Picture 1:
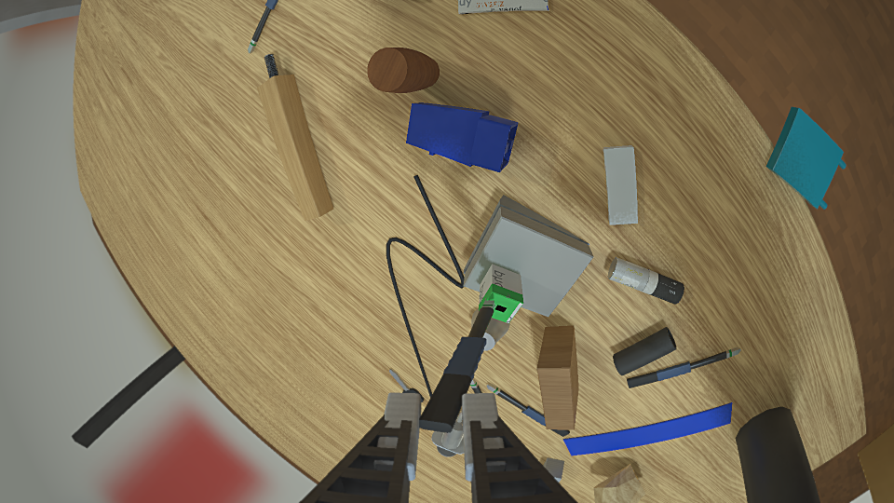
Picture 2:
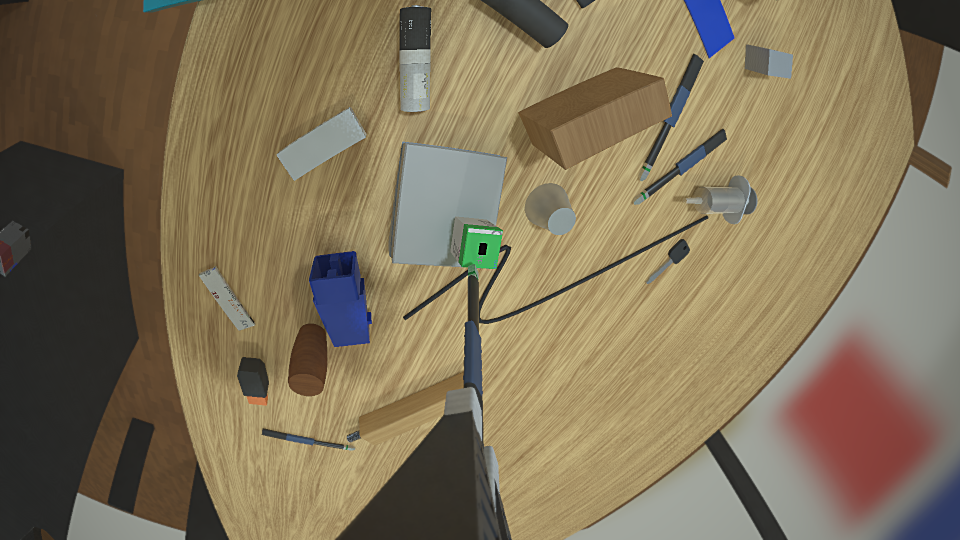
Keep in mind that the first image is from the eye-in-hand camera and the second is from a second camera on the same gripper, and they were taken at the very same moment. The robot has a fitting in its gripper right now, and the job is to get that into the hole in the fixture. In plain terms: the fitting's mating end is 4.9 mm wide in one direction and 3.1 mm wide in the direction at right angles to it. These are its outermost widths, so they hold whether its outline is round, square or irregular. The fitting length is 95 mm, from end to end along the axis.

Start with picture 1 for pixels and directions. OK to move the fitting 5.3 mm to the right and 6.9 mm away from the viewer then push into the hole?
No. Swing the fitting's tail end 8.4° to the right and 19.1° away from the viewer, pivoting on its tip. Twist it 29.3° clockwise, as seen from its tail end. Then make that move, and guide it straight in.

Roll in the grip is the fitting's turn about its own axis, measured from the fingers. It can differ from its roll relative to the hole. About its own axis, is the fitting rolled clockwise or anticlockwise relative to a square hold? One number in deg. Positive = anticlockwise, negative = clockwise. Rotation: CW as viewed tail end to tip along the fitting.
+4.5

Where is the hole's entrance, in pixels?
x=500, y=308

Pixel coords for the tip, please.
x=490, y=301

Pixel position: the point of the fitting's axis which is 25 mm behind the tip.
x=482, y=321

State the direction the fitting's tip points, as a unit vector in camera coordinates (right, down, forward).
[0.28, -0.24, 0.93]

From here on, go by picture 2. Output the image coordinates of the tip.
x=473, y=265

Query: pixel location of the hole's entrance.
x=482, y=249

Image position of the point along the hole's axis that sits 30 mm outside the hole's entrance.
x=505, y=270

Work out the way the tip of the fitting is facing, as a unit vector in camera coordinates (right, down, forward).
[-0.01, -0.55, 0.83]

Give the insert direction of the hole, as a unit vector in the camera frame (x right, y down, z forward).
[-0.29, -0.33, 0.90]

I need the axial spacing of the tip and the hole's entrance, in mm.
1.8

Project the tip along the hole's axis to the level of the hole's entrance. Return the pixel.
x=472, y=264

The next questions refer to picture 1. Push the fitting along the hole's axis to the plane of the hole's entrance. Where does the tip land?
x=490, y=299
